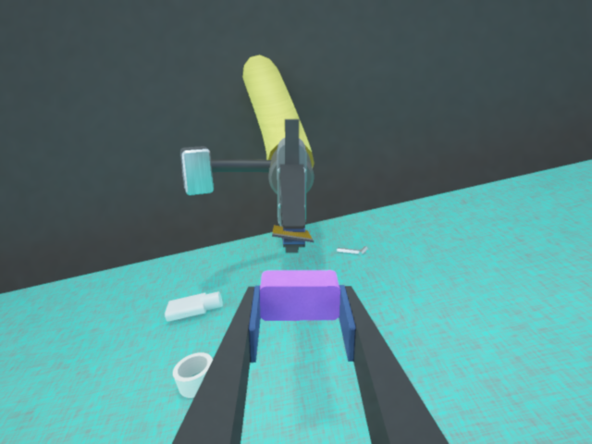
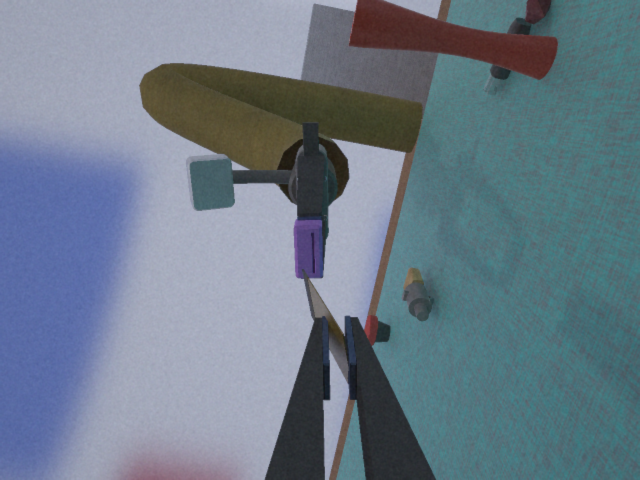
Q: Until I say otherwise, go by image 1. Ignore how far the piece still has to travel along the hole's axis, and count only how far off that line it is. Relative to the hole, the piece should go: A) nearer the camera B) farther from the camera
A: B
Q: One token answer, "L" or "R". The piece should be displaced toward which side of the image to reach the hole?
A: R
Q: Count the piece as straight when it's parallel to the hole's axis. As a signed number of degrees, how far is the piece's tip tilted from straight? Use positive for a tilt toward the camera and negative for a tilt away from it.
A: +15°
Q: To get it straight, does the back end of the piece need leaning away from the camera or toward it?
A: Toward the camera
